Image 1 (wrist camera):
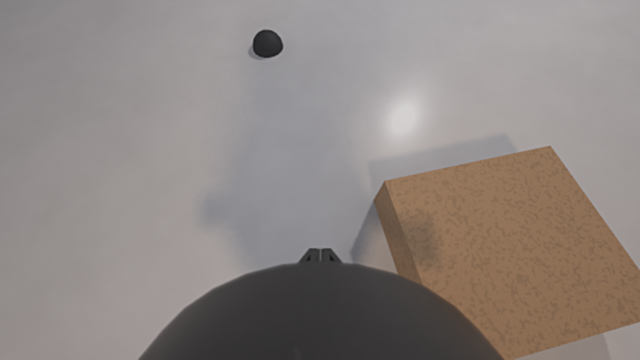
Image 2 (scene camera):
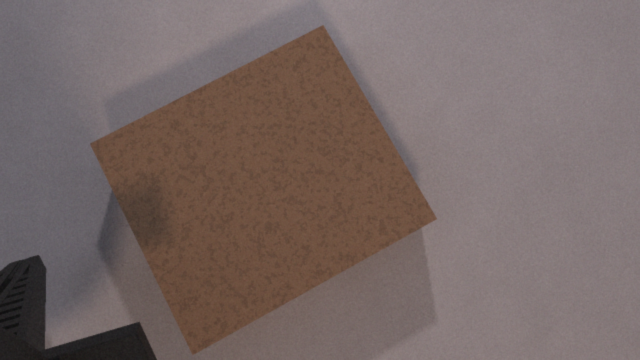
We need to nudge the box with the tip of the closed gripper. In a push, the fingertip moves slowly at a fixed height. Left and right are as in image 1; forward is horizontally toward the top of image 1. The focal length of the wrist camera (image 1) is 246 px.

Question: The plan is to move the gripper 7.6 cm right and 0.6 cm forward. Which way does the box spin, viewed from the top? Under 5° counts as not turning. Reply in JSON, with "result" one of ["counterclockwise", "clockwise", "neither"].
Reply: {"result": "neither"}
